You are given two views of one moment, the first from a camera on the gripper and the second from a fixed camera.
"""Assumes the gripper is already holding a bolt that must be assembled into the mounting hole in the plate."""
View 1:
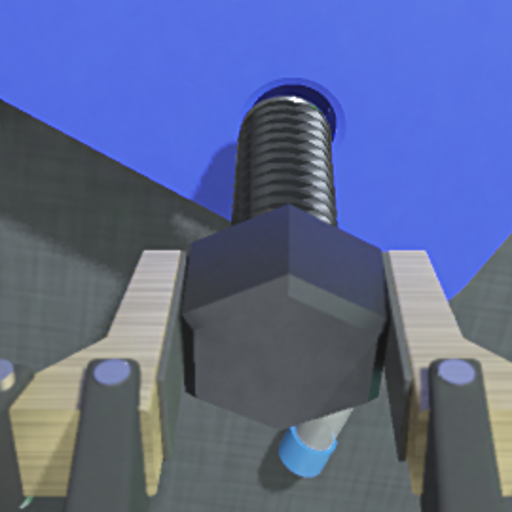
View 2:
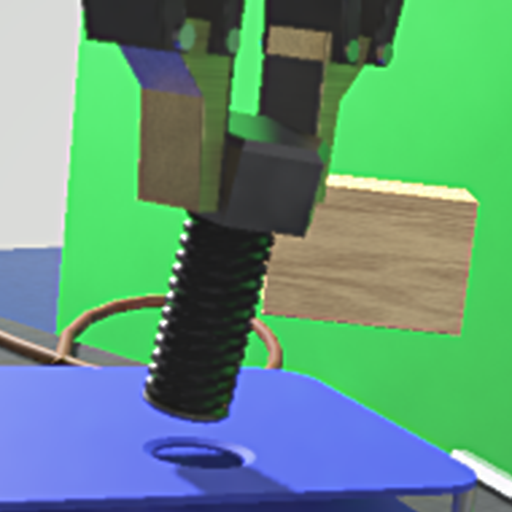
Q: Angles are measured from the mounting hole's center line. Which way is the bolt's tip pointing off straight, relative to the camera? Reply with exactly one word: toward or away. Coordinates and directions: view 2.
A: away
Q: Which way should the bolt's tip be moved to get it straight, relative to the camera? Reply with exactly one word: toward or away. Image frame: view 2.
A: toward
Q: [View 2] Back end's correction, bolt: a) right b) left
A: b
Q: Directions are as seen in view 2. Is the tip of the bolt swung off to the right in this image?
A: No.
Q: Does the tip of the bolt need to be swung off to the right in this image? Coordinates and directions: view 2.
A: Yes.
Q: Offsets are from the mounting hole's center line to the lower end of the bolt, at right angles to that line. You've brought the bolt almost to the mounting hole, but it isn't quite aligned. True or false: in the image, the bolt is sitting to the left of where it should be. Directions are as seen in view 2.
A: True
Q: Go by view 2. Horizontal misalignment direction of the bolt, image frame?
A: left
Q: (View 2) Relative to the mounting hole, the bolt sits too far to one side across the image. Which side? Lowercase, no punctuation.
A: left
